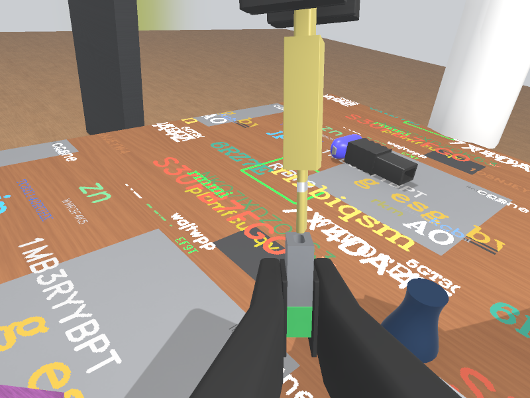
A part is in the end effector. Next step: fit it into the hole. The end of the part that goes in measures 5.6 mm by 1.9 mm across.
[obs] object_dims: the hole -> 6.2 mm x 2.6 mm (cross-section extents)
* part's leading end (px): (301, 230)
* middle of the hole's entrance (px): (299, 238)
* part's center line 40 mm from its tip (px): (304, 49)
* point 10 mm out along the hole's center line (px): (300, 198)
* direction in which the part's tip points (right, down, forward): [0.00, 0.98, 0.18]
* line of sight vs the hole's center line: 70 deg
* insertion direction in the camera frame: [0.00, 0.97, 0.25]
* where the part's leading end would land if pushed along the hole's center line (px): (301, 243)
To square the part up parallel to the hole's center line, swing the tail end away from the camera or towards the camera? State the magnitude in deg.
towards, 4 deg
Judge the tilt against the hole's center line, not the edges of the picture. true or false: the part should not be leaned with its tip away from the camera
false
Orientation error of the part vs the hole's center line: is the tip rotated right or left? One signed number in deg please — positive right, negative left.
0
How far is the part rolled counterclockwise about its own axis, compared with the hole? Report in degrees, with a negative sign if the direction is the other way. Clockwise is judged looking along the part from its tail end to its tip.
-15
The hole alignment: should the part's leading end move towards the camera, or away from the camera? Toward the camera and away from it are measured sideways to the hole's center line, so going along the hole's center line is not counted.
away
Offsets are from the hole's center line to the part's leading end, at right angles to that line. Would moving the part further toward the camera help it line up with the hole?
No
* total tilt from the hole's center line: 4 deg
